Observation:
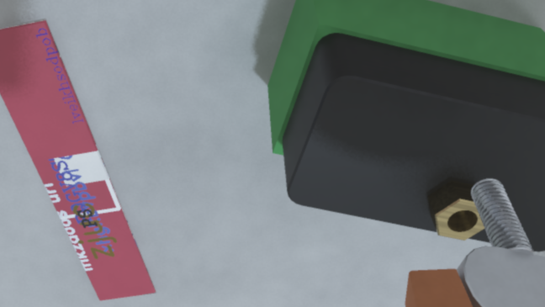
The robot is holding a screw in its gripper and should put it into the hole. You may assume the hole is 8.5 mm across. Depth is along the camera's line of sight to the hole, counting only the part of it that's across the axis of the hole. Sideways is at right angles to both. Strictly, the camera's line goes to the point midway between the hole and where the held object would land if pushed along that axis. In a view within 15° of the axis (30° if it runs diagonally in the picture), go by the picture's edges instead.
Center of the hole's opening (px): x=462, y=221
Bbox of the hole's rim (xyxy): [447, 210, 477, 231]
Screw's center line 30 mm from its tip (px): x=528, y=287
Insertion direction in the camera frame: [0.01, -0.54, 0.84]
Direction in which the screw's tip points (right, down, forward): [0.03, -0.58, 0.82]
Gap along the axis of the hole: 13 mm
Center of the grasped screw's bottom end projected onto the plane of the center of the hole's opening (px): x=470, y=157
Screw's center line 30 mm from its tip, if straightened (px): x=533, y=282

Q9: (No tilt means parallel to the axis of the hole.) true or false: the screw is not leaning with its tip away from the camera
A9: true

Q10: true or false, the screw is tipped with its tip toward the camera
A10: true

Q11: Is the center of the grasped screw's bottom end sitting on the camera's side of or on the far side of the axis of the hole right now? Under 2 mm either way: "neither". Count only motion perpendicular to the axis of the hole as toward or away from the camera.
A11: Camera's side

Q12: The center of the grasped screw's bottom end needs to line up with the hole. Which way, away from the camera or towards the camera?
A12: Away

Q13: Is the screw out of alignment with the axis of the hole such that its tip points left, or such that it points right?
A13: Right

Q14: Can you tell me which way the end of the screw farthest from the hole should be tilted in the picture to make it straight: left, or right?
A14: Right
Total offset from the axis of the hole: 23 mm
